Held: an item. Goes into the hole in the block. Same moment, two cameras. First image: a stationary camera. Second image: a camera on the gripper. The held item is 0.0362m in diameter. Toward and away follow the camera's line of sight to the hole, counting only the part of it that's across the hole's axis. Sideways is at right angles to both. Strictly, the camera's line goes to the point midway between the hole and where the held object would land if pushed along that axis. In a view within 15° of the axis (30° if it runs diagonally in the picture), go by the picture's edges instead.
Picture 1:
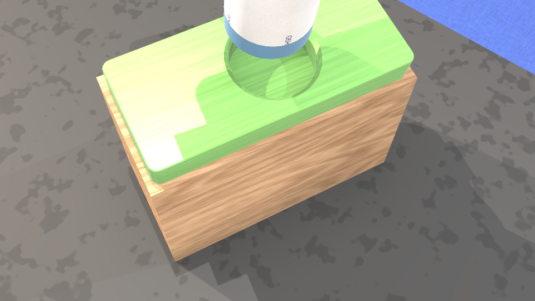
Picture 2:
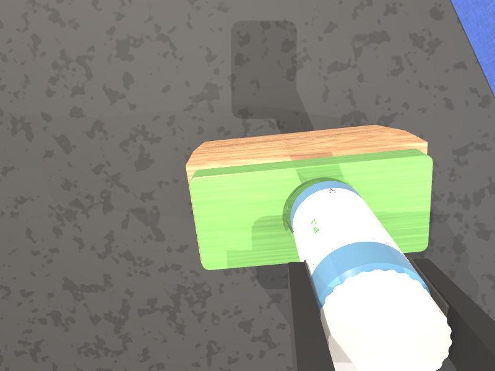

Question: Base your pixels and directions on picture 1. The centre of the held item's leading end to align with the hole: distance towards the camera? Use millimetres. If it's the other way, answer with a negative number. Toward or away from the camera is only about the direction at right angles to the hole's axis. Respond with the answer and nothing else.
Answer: 5.9
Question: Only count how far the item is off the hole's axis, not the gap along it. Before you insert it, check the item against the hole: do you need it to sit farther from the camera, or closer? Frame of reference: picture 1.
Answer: Closer
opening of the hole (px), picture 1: (273, 56)
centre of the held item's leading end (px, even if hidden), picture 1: (268, 22)
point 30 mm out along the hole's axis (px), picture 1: (279, 14)
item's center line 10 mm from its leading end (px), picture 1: (270, 8)
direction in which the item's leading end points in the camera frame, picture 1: [-0.08, 0.37, 0.92]
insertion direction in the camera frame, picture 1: [-0.07, 0.39, 0.92]
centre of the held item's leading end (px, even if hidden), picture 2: (327, 214)
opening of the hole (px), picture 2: (322, 215)
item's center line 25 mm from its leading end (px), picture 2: (338, 238)
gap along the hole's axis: 15.3 mm
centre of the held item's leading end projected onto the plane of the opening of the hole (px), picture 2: (321, 202)
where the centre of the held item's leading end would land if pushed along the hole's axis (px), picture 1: (265, 43)
